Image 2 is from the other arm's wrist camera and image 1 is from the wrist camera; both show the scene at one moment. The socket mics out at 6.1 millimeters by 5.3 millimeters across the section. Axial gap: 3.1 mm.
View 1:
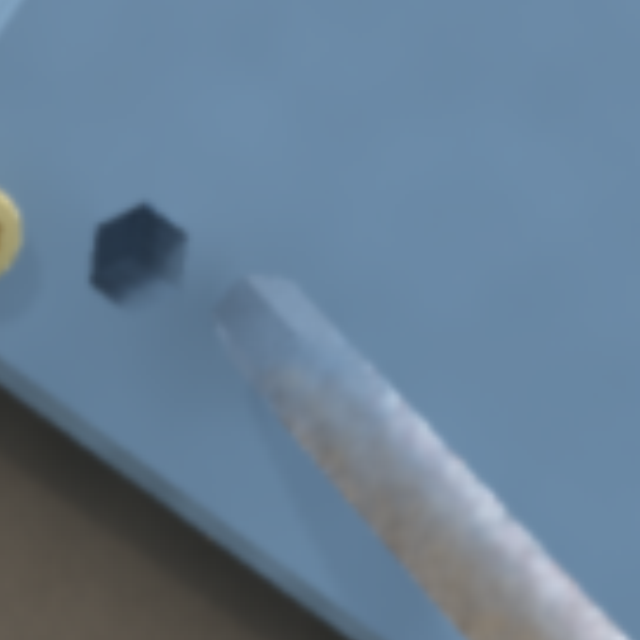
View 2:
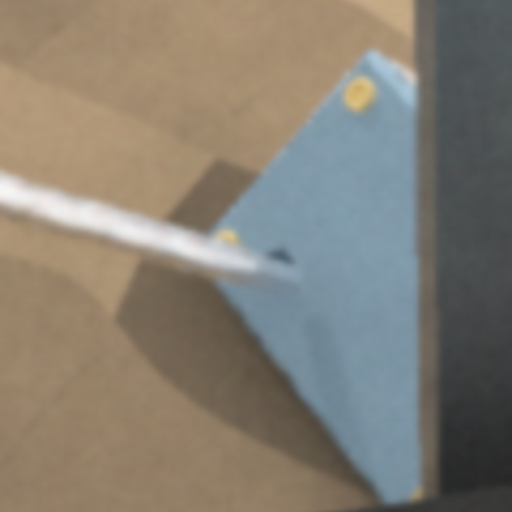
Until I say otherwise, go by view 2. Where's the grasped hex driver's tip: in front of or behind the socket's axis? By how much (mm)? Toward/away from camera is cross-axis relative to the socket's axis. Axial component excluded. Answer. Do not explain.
in front, 5.8 mm
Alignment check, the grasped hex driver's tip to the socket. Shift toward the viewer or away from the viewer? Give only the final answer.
away
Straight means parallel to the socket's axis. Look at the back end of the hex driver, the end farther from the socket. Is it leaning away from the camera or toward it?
Away
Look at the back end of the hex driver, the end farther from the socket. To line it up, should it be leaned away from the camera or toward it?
Toward it
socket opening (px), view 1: (138, 259)
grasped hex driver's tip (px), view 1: (257, 317)
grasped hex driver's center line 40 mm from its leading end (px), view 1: (521, 613)
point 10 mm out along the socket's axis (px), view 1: (224, 321)
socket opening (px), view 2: (276, 267)
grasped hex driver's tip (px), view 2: (291, 281)
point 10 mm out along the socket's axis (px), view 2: (237, 253)
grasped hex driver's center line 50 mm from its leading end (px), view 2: (11, 198)
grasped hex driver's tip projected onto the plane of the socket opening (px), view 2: (303, 286)
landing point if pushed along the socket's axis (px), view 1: (231, 298)
